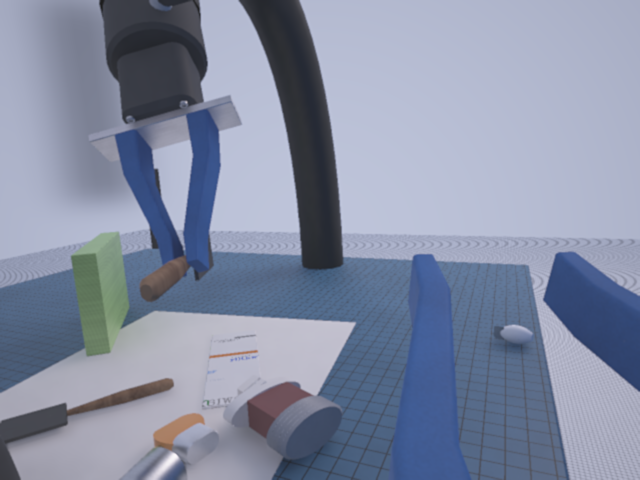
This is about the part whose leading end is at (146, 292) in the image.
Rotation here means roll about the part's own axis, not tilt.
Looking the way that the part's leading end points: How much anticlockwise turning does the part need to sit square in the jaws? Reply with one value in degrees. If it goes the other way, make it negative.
-10
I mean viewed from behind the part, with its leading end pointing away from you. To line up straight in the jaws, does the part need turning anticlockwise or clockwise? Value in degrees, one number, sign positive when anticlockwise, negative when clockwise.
-10
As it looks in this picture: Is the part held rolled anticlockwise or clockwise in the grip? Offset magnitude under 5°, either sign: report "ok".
clockwise
